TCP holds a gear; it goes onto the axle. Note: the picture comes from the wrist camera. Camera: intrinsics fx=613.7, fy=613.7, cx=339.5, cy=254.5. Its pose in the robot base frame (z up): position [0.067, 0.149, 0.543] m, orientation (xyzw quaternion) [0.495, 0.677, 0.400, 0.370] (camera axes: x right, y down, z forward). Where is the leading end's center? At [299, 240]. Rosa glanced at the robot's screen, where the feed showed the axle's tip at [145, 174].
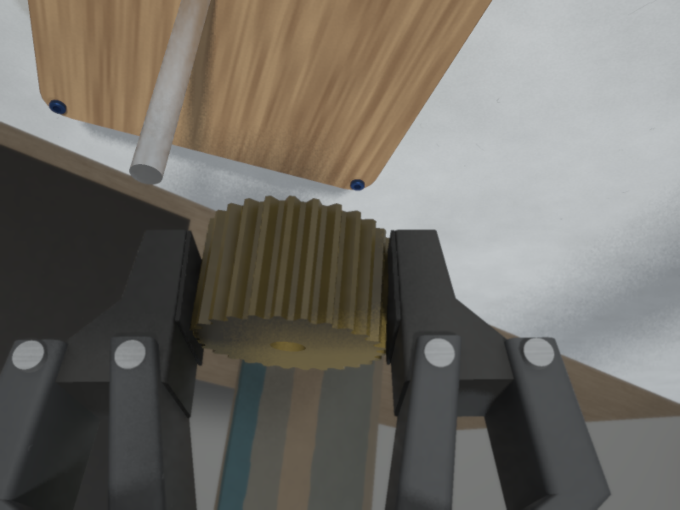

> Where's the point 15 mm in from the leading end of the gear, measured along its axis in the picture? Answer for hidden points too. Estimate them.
[291, 314]
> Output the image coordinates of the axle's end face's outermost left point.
[129, 171]
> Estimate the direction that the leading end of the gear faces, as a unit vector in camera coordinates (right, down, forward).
[0.07, -0.91, 0.40]
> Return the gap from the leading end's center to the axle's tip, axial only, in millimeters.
8
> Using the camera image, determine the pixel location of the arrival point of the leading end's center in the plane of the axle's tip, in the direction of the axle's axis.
[303, 207]
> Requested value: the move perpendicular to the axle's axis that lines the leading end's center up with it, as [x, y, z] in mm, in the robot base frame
[-0.4, -30.8, 0.2]
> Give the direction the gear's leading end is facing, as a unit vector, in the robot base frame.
[0.00, -0.03, -1.00]
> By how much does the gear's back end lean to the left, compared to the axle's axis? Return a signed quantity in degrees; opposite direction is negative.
-1.5
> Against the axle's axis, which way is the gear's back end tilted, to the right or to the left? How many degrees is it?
1.5° right
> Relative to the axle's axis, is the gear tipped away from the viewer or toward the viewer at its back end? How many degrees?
6.7° away
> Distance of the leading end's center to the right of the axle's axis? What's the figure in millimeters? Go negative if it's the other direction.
31
